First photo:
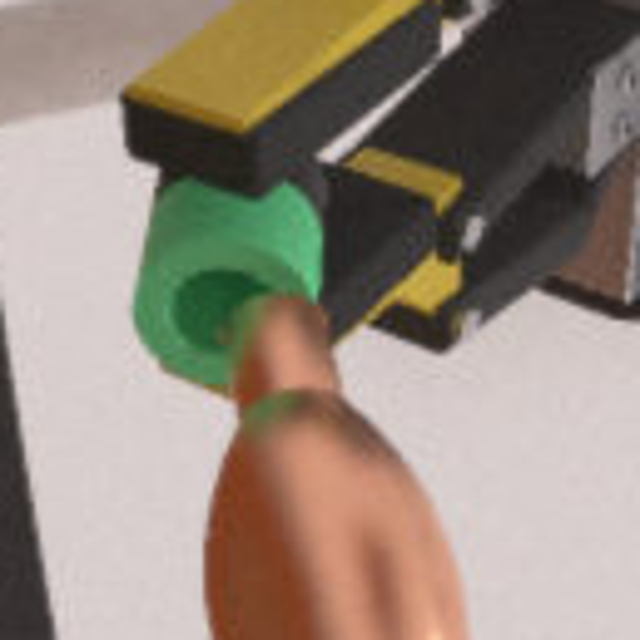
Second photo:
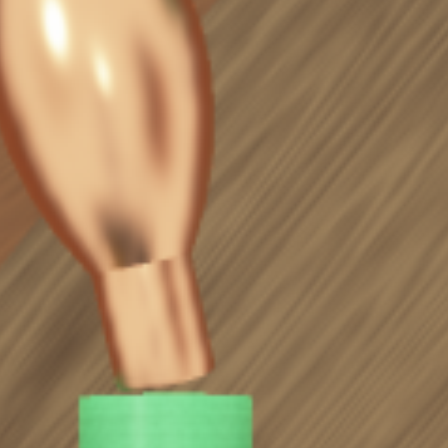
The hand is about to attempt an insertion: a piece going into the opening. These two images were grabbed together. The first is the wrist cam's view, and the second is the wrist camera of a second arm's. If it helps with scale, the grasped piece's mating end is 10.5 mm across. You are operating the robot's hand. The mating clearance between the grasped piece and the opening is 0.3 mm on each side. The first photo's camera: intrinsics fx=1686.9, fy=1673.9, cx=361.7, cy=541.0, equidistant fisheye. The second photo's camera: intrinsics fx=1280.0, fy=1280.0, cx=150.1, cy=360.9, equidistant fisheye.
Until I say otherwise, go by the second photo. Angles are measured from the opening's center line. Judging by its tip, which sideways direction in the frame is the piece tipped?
Right

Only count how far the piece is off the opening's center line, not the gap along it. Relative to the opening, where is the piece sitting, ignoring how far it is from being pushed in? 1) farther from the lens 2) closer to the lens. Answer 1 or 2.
2

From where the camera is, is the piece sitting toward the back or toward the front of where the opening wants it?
front

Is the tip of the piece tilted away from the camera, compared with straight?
Yes

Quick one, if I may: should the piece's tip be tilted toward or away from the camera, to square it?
Toward
